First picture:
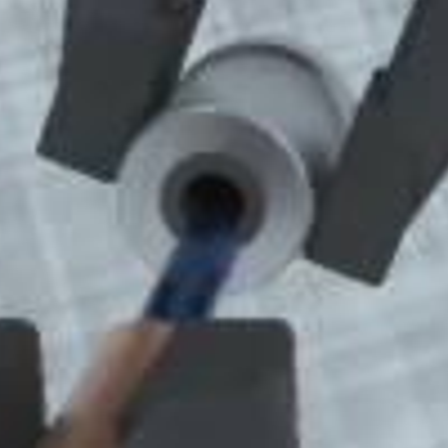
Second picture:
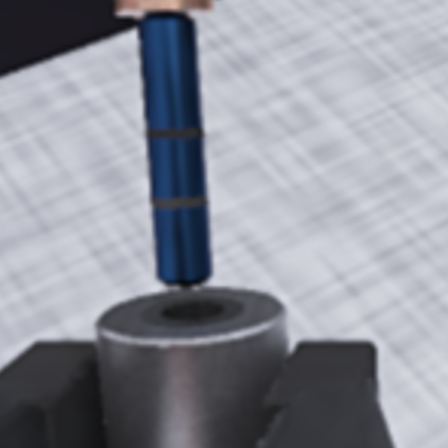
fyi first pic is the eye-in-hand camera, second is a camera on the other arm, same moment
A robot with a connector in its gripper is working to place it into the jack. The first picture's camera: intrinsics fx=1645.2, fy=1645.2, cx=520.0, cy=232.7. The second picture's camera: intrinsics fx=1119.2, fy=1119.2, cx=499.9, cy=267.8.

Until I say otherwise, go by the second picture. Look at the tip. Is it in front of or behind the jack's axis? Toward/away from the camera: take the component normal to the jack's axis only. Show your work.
The second picture: tip at x=185, y=284, jack at x=192, y=311
The first picture: tip at x=212, y=239, jack at x=213, y=203
Let g be the gap along the axis, d the offset away from the second picture's camera, and s the offset to the right in the second picture
s ≈ -0.5 mm
In the second picture it looks 3.1 mm out along the axis: 0.96 g + 0.29 d = 3.1
In the first picture it looks 3.1 mm out along the axis: 0.31 g + 0.83 d + 0.45 s = 3.1
Solving: g = 2.3 mm, d = 3.2 mm
Final answer: behind

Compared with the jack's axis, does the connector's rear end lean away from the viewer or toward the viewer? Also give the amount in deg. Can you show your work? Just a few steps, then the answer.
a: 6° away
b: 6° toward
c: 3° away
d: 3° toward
If it were straight, the connector would be seen about 75° from end-on
It's seen about 81° from end-on
Its rear end leans 81 - 75 = 6° away from the viewer, so its tip points toward the viewer
Final answer: a
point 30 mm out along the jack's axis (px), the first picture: x=153, y=293
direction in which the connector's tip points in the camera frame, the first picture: [0.01, -0.38, 0.92]
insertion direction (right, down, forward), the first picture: [-0.01, -0.28, 0.96]
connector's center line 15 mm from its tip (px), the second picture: x=176, y=151
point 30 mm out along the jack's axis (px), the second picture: x=172, y=35
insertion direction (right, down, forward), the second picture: [0.00, 0.97, 0.26]
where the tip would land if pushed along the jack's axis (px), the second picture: x=187, y=303
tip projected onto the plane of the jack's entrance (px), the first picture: x=216, y=233

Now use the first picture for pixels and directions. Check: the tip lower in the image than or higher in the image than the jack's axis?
lower

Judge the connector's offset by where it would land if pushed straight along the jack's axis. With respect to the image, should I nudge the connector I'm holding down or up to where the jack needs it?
up
